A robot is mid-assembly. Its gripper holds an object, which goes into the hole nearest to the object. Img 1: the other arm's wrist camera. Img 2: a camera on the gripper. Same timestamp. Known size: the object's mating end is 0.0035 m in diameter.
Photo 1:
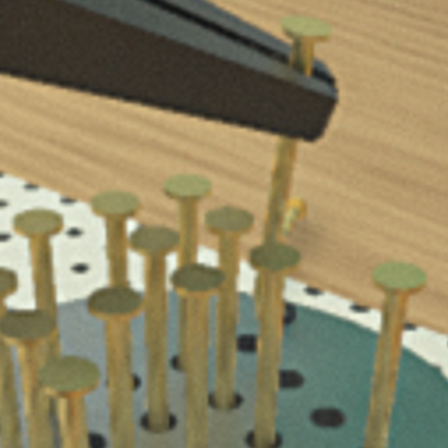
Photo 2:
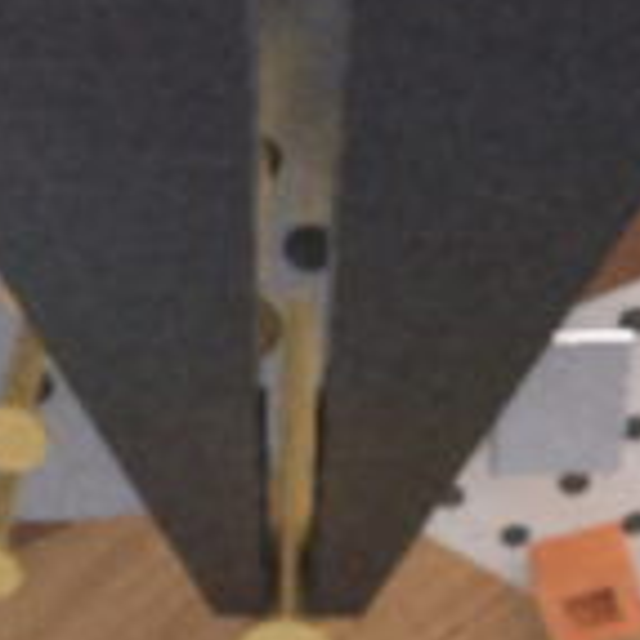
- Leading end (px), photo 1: [257, 319]
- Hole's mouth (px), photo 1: [248, 343]
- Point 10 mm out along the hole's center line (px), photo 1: [251, 293]
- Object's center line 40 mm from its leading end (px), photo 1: [296, 89]
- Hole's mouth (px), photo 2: [311, 248]
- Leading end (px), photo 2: [300, 285]
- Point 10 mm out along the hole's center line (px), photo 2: [311, 297]
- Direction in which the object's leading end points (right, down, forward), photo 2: [0.03, -0.78, 0.63]
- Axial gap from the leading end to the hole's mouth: 6 mm
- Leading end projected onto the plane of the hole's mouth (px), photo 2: [300, 258]
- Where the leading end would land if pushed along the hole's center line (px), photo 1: [256, 347]
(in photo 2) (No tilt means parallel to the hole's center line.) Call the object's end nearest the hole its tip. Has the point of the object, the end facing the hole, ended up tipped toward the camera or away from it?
Toward the camera
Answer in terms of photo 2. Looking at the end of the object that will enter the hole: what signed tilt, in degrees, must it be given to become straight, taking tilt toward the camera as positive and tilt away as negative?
-6°
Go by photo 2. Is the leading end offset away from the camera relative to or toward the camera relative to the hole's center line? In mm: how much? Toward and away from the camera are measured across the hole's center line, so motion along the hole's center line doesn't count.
Away, 1 mm
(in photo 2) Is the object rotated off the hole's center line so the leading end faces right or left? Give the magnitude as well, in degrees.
Right, 1 degree
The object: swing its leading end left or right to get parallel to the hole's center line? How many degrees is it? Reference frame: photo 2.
Left, 1 degree
